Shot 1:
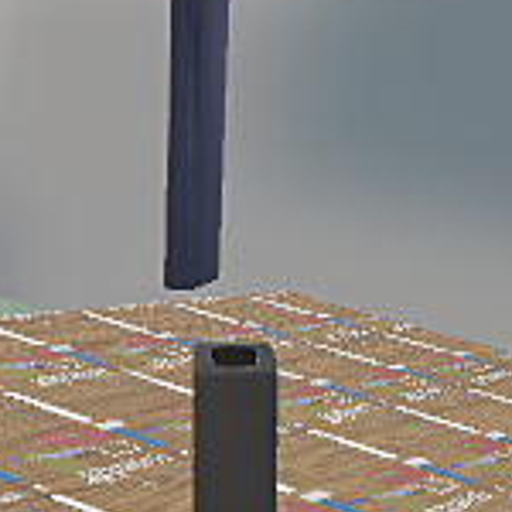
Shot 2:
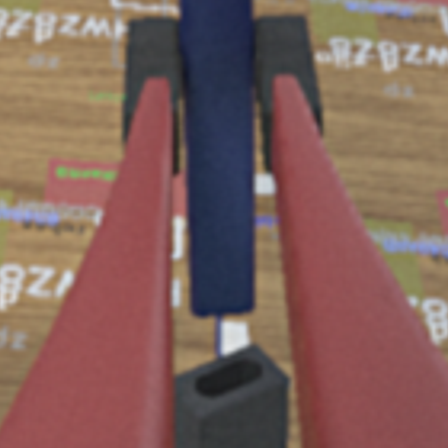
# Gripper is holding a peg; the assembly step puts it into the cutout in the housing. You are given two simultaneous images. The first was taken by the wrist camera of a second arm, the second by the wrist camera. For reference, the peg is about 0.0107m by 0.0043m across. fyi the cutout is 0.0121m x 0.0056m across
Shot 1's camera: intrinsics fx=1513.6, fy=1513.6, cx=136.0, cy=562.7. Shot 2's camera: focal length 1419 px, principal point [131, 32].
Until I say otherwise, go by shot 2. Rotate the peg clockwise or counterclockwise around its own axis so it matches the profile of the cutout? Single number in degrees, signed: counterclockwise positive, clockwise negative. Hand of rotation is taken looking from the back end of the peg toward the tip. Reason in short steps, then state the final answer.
Across its tip, its midline runs from [189, 310] to [255, 304]
Matched to the cutout, that would run from [194, 320] to [250, 295]
So it's rolled about 26° clockwise
Final answer: 26

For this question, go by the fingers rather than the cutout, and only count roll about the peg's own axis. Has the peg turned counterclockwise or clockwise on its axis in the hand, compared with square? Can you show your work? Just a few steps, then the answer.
Across its tip, its midline runs from [189, 310] to [255, 304]
Square in the fingers, that would run from [189, 308] to [256, 306]
So it's rolled about 6° counterclockwise
Final answer: counterclockwise

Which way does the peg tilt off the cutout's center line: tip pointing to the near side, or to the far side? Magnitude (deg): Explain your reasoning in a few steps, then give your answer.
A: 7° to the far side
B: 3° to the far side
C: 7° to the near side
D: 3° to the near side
Tip at [222, 307]
50 mm back along its center line: [217, 35]
If it were straight, that would be at [223, 27]
The difference has a component of 8.1 px to the near side
At about 3.38 px/mm, that's 8.1 / 3.38 = 2.4 mm
Its back end leans asin(2.4 / 50) = 3° that way, so its tip points to the far side
Final answer: B

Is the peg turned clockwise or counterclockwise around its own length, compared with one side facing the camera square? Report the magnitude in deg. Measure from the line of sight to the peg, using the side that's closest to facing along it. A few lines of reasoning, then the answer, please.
Across its tip, its midline runs from [189, 310] to [255, 304]
Square to the camera, that would run from [189, 307] to [256, 307]
So it's rolled about 7° counterclockwise
Final answer: 7° counterclockwise

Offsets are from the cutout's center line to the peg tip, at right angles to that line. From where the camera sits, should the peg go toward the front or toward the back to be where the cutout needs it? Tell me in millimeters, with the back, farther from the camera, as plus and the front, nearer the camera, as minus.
-5.9 mm
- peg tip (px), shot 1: [191, 282]
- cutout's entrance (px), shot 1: [234, 356]
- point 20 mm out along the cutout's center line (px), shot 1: [235, 197]
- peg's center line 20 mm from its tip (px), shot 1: [196, 120]
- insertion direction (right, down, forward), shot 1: [0.01, 0.94, 0.35]
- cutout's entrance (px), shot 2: [228, 377]
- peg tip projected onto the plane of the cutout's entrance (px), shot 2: [222, 352]
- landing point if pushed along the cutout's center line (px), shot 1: [191, 352]

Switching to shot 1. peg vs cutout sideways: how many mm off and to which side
5.5 mm, left

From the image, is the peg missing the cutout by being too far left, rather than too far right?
Yes
